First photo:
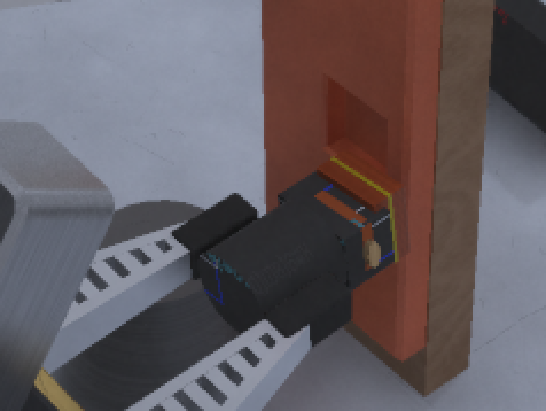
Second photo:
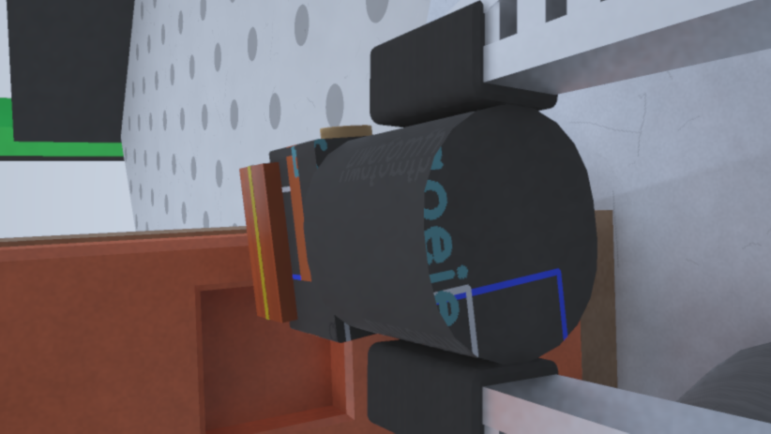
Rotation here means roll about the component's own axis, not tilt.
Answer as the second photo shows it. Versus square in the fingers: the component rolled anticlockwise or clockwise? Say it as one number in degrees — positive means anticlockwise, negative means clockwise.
8
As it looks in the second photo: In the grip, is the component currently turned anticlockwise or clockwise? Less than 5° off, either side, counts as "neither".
Anticlockwise
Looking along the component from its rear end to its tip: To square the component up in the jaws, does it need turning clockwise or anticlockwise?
Clockwise
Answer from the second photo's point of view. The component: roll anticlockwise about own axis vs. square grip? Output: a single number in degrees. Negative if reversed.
8
